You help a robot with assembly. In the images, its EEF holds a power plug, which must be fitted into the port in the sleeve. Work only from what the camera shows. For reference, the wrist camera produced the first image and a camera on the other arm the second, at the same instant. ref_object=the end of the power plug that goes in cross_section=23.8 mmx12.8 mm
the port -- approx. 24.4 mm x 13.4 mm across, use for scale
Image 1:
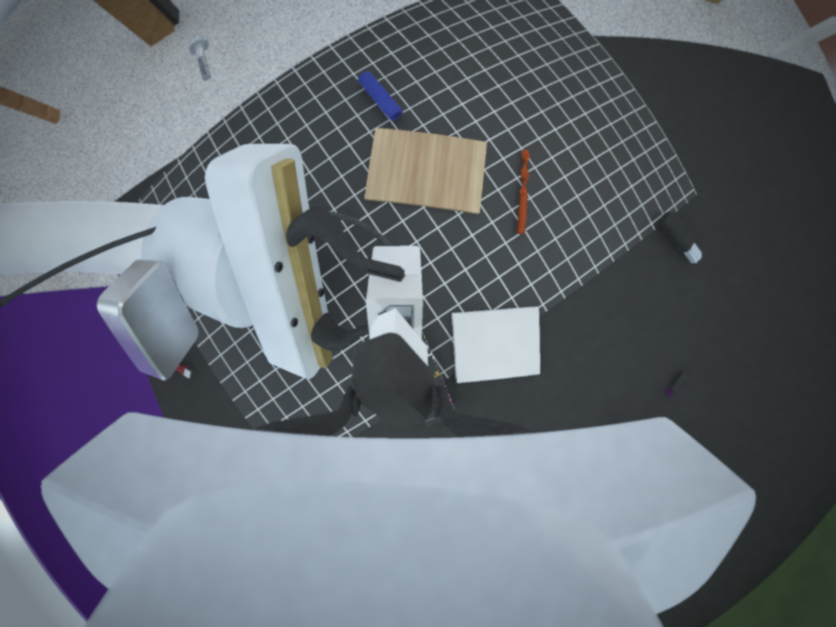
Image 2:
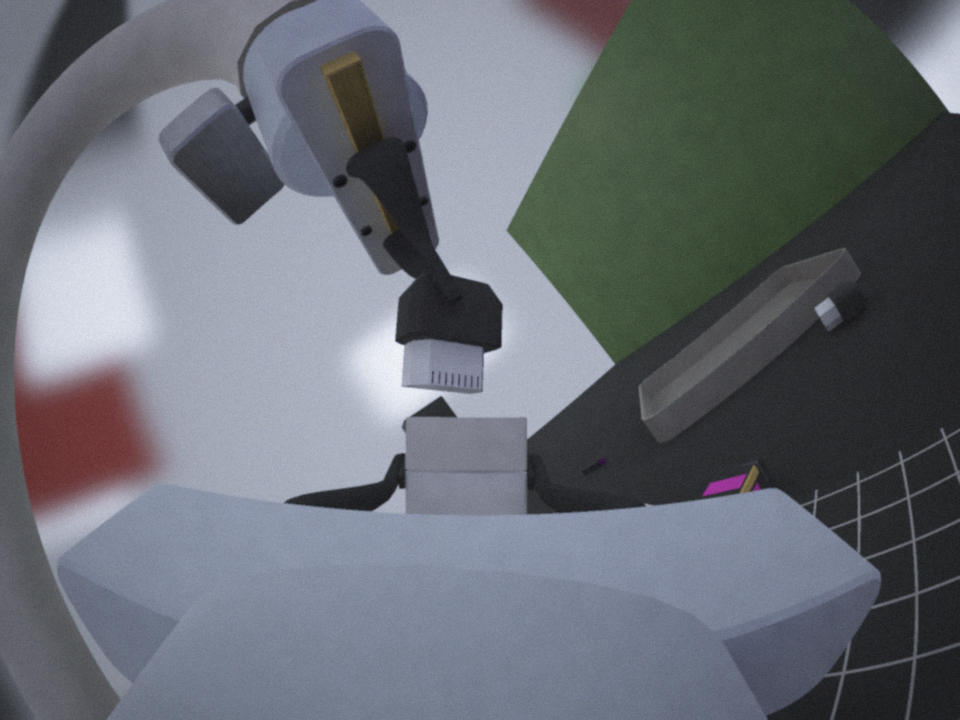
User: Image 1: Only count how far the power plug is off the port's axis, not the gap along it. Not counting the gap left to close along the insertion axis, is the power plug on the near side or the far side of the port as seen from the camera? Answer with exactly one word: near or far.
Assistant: near
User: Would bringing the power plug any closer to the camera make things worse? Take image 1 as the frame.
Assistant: Yes
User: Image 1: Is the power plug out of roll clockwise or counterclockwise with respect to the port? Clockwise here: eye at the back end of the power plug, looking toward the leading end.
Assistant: Counterclockwise
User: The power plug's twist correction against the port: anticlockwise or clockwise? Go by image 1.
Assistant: The twist correction is clockwise.
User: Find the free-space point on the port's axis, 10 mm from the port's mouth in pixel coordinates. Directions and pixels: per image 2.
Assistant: [467, 385]
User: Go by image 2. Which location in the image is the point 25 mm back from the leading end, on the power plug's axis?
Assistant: [450, 308]
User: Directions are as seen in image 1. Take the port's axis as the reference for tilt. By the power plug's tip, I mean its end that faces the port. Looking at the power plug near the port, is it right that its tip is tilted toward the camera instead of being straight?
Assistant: Yes
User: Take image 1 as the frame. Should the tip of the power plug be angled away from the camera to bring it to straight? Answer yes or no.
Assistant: yes
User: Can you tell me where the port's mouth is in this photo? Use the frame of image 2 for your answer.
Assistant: [467, 419]
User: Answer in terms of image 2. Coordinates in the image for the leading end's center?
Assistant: [445, 389]
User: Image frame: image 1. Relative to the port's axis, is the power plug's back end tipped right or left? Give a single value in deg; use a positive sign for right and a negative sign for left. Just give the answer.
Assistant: -1
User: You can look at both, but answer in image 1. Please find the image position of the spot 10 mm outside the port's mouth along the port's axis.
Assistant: [394, 347]
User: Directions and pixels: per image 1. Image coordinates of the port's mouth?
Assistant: [395, 328]
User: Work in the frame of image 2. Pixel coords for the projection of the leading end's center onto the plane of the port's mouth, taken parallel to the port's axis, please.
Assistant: [445, 419]
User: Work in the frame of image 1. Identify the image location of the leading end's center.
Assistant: [397, 333]
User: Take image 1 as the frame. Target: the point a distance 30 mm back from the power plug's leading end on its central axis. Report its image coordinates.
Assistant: [395, 403]
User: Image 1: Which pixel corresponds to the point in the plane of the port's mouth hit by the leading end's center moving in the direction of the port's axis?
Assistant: [397, 317]
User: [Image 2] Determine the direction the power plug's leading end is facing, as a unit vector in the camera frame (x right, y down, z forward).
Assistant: [-0.04, 0.98, -0.18]
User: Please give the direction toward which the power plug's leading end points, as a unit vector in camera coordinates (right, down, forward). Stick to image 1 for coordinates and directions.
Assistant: [-0.01, -0.71, 0.70]
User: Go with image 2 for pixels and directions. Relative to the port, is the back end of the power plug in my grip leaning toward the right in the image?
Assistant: Yes
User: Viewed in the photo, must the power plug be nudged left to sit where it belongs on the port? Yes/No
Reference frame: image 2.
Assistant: No
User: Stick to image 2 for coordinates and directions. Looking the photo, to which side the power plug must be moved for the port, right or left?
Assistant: Right
